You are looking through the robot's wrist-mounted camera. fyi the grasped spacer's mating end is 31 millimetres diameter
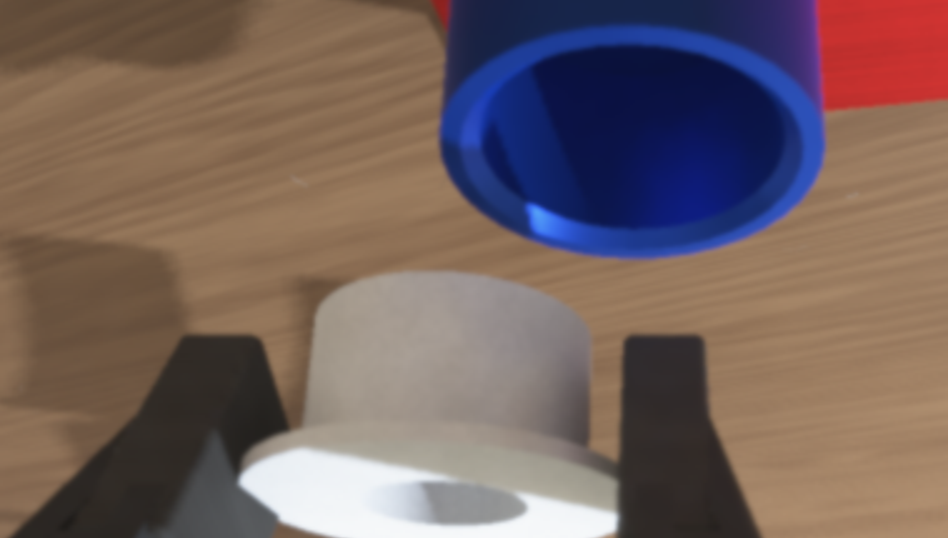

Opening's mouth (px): [632, 163]
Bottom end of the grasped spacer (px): [456, 337]
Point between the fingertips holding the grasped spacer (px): [454, 402]
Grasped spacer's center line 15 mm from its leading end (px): [448, 461]
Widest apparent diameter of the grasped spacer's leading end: 275 px
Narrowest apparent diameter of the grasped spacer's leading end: 115 px
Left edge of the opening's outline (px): [478, 151]
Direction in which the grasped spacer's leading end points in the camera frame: [0.00, -0.95, 0.33]
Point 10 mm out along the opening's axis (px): [631, 249]
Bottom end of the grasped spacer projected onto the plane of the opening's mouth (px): [462, 251]
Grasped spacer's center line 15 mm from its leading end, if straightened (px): [448, 461]
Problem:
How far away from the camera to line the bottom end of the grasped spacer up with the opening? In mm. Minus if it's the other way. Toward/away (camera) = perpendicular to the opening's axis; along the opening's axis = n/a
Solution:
-20.2
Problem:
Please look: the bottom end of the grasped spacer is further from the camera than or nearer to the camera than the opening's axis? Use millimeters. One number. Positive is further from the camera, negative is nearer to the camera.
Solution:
20.2
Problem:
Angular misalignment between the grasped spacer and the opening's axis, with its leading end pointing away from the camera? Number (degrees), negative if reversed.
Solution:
0
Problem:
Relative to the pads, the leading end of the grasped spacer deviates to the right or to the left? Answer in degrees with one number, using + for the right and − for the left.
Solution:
0
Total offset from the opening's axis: 27.1 mm
